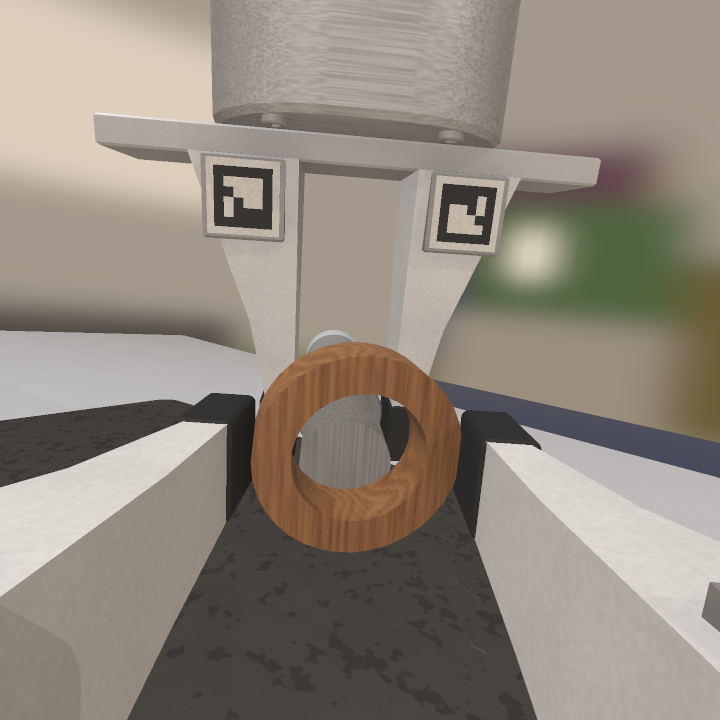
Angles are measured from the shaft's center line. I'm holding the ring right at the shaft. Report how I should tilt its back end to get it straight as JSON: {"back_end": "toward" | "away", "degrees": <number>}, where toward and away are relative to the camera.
{"back_end": "toward", "degrees": 3}
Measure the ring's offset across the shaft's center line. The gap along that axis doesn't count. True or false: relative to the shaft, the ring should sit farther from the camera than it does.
True
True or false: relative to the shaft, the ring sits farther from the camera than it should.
False
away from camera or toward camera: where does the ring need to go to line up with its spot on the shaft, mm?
away from camera, 9 mm
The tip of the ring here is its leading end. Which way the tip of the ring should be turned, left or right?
It should be turned to the right.
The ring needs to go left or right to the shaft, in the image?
Left
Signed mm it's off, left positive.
-2 mm
